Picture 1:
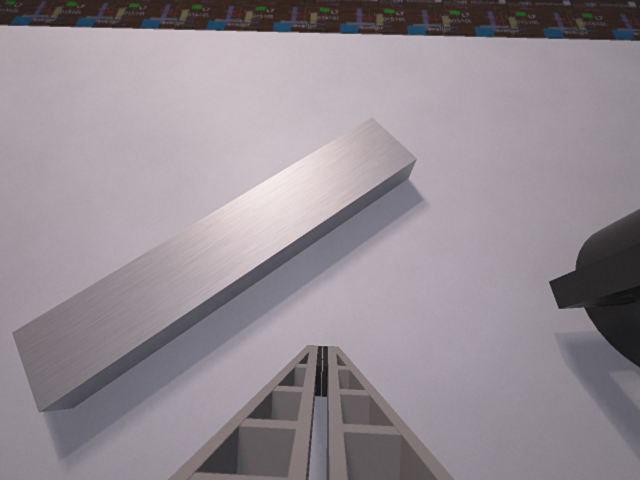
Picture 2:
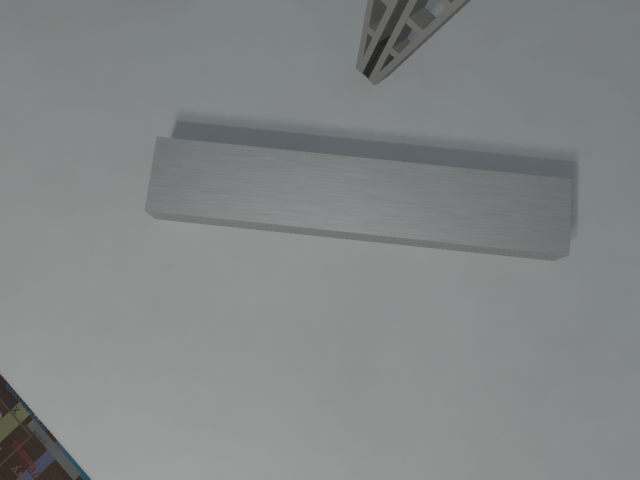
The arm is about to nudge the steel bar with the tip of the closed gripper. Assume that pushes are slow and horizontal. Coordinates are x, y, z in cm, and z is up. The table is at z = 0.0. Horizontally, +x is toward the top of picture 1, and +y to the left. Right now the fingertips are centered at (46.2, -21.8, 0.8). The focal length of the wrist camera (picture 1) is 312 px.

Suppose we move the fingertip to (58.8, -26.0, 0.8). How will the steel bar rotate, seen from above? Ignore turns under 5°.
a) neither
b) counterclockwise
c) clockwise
b

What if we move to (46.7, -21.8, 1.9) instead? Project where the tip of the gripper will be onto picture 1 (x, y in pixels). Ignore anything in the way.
(322, 343)

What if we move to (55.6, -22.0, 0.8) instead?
(326, 176)

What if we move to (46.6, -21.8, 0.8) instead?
(322, 350)
